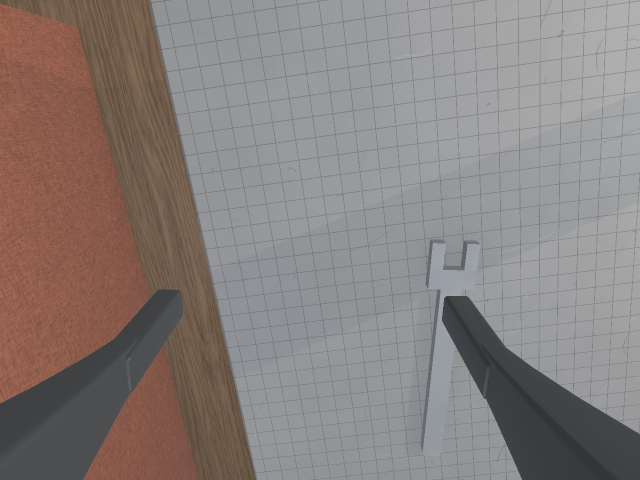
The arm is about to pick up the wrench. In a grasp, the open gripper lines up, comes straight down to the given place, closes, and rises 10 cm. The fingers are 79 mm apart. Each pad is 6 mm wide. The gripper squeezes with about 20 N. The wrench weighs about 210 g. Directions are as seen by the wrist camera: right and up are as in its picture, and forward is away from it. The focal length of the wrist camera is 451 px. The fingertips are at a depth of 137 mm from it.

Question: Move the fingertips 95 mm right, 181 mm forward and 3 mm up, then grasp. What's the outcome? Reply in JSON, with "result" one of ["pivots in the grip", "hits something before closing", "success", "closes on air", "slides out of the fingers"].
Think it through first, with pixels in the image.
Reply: Open fingertips: [396, 263] and [508, 266]
Their height above the table: 6 mm
Way in: clear.
The fingers overlap it by 3 mm from their tips.
Width at the pads: 32 mm
Once gripped, the pads press on it head-on.
Weight: about 210 g
Center of mass: [442, 345], 64 mm horizontally from the middle of where it's gripped
The pads can hold that.
Answer: {"result": "success"}

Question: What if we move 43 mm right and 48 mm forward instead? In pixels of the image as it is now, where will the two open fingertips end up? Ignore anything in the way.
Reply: [323, 286] and [515, 290]

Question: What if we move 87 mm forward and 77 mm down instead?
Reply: [236, 433] and [394, 436]

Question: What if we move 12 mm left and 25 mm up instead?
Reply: [142, 222] and [401, 228]

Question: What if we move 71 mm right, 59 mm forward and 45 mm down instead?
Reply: [388, 386] and [569, 390]
